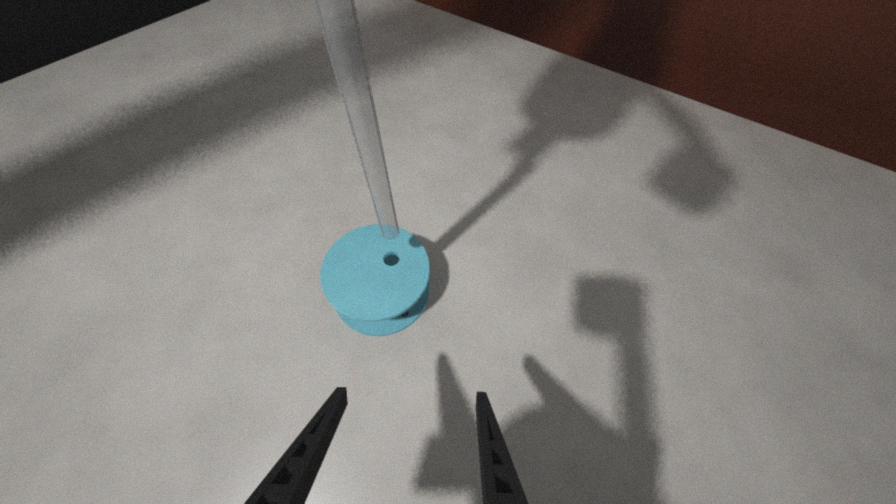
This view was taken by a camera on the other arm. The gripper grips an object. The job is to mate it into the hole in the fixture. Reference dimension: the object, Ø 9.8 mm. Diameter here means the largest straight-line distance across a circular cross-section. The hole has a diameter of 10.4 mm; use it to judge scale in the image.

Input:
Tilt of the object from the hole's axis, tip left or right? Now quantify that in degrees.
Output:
2.0° right
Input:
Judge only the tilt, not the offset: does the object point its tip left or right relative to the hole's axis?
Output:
right
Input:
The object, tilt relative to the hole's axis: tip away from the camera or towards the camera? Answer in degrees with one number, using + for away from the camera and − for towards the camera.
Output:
1.2
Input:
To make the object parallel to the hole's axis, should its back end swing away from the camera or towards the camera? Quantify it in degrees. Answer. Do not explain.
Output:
1.2° away
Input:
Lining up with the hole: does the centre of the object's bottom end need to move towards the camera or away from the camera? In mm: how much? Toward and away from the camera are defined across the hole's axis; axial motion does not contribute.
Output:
1 mm away
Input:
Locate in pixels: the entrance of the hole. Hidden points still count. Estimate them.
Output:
(391, 258)
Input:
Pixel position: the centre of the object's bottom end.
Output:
(390, 232)
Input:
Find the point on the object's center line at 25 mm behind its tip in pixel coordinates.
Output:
(383, 204)
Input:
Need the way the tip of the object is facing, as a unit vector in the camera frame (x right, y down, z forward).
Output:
[-0.03, 0.48, 0.87]
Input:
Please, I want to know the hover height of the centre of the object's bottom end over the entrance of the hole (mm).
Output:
30
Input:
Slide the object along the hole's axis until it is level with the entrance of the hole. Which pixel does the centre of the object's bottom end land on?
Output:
(395, 258)
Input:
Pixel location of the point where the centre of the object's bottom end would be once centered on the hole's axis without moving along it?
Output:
(386, 232)
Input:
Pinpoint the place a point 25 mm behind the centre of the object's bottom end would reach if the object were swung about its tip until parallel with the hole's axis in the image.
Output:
(385, 203)
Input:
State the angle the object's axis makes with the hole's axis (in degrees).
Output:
2.3
